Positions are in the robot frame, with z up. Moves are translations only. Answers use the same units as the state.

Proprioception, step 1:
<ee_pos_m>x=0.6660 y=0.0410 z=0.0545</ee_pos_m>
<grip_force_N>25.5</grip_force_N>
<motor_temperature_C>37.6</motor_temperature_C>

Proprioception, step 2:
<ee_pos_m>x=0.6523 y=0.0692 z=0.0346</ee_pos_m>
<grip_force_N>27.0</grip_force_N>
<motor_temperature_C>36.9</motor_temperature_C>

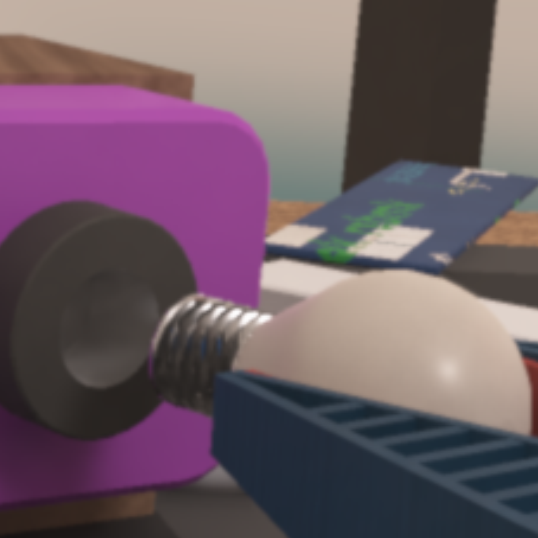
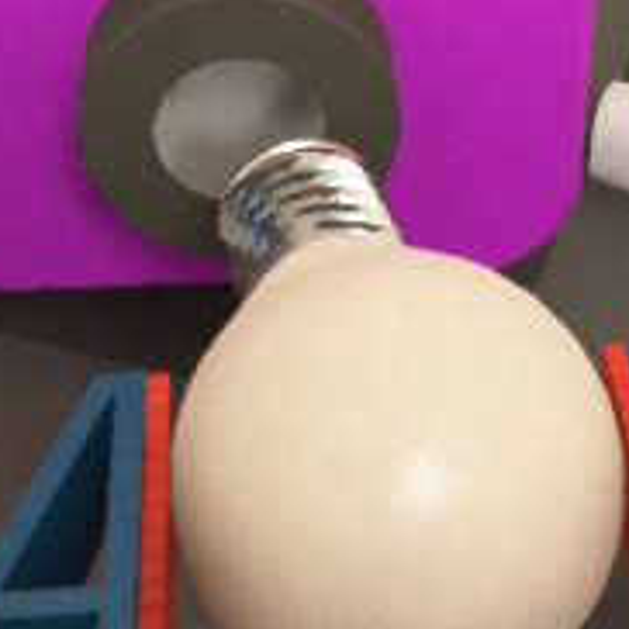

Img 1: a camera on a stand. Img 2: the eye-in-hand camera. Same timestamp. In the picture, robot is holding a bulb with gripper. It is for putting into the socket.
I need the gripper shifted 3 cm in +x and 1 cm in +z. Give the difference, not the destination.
x=0.0300 y=0.0000 z=0.0100
